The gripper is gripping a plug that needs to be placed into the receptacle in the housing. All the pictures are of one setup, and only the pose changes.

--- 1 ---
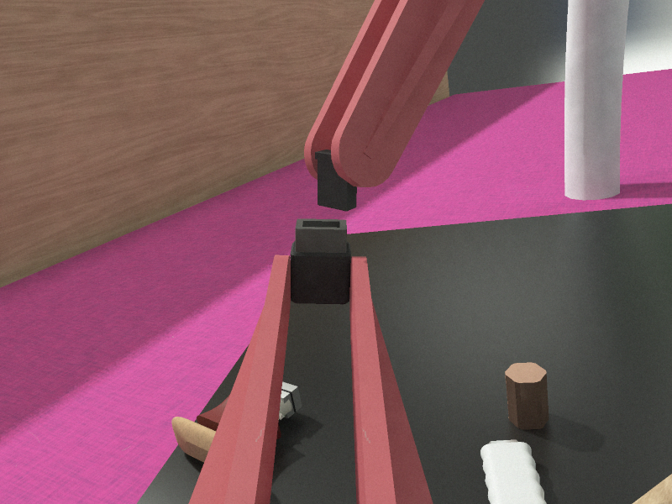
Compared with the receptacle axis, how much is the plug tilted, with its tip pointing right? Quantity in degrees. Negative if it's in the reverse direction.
1
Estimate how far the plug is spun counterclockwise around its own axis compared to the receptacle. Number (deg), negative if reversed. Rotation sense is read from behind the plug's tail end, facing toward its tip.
-36
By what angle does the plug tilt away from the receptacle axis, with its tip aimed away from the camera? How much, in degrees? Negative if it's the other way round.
0
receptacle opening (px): (321, 224)
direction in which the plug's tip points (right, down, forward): [-0.01, 0.93, 0.36]

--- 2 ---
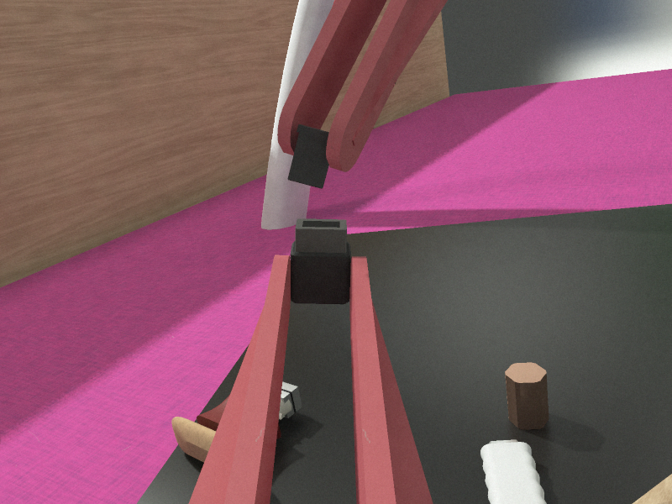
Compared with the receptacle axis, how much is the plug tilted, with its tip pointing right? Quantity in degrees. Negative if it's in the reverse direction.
-14
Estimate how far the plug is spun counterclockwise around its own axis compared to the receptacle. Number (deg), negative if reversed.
1
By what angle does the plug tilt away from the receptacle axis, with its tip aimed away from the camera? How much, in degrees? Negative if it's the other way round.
-6
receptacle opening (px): (321, 224)
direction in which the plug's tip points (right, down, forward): [-0.26, 0.93, 0.24]

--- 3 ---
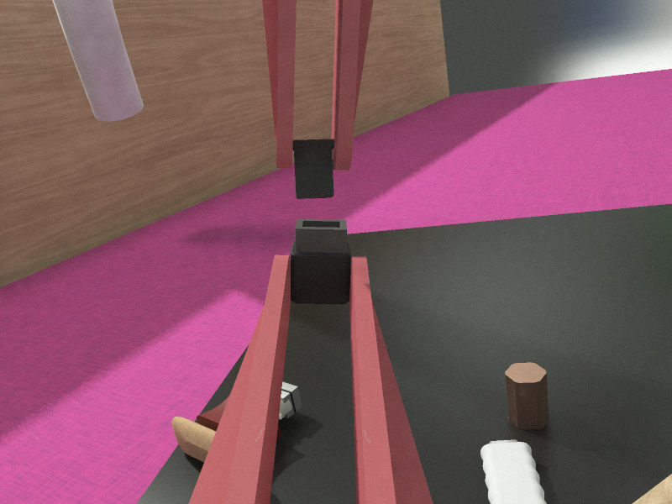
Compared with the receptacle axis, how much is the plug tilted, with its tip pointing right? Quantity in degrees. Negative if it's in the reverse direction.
3
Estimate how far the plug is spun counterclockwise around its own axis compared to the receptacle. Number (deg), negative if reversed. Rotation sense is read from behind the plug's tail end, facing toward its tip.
4
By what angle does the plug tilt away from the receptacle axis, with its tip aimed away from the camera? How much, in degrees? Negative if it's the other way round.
-20
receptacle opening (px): (321, 224)
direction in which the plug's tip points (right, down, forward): [0.04, 1.00, 0.01]

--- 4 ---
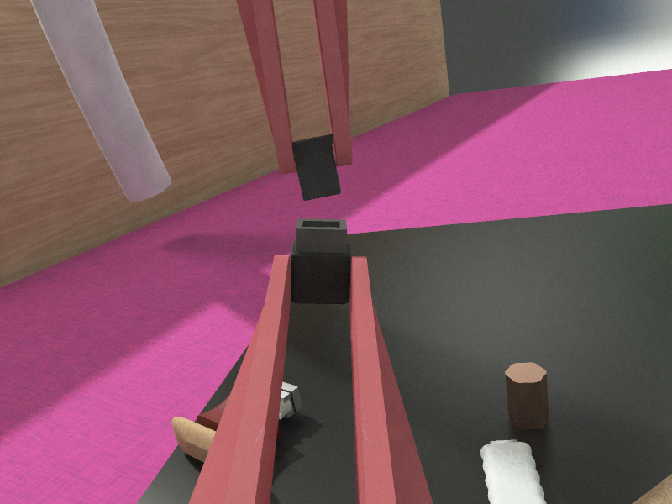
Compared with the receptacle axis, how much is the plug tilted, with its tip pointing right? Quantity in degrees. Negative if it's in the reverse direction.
13
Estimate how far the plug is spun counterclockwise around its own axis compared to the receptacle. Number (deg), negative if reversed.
-1
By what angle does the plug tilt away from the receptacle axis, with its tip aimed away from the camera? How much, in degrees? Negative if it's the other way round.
-5
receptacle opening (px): (321, 224)
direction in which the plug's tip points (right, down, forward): [0.20, 0.94, 0.28]

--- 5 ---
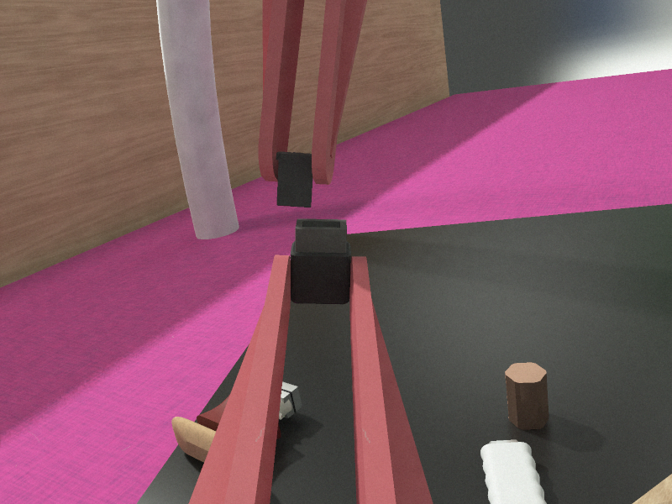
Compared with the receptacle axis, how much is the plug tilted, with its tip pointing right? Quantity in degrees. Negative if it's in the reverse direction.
-3
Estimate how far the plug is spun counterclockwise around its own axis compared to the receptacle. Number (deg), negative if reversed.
2
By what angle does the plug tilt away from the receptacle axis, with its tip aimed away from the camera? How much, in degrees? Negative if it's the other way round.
-5
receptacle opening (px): (321, 224)
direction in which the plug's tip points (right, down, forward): [-0.07, 0.96, 0.27]

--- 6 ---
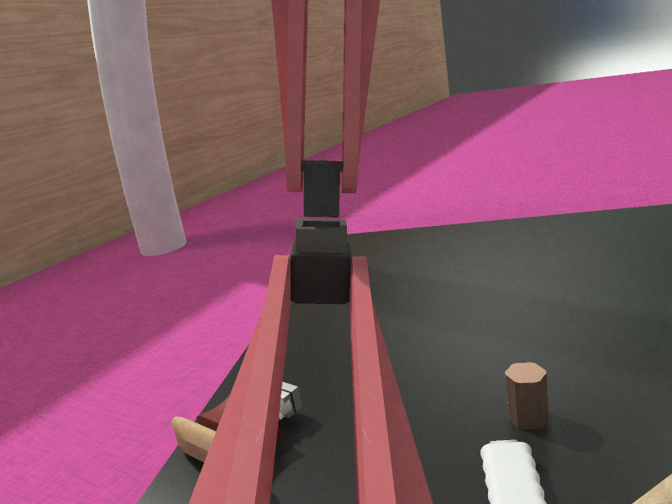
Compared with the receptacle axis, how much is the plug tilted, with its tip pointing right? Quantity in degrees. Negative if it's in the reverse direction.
0
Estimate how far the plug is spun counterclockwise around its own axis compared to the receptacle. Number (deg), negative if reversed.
0
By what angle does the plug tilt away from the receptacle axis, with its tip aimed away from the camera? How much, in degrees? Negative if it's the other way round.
0
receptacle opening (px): (321, 224)
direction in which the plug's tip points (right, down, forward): [-0.02, 0.93, 0.36]

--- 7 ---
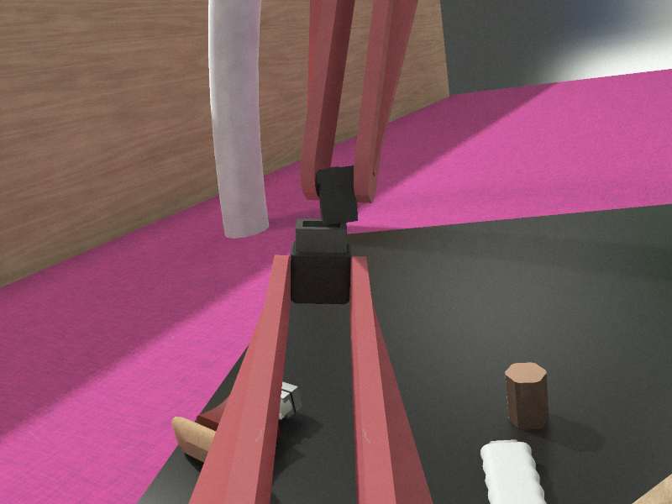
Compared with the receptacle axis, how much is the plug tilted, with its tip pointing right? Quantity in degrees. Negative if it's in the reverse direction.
5
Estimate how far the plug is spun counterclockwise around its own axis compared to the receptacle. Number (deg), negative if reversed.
10
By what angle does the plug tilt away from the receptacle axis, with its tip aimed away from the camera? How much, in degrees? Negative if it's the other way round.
8
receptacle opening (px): (321, 224)
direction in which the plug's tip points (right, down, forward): [0.06, 0.87, 0.49]

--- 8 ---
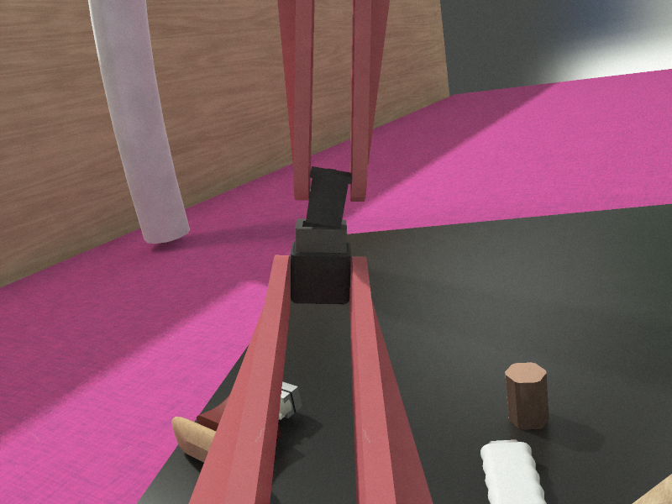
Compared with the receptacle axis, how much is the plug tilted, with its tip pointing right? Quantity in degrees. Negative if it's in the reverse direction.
-8
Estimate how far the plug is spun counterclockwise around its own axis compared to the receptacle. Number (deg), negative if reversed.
-2
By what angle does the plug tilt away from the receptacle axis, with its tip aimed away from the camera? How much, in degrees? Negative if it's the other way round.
1
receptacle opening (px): (321, 224)
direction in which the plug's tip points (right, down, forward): [-0.16, 0.91, 0.37]
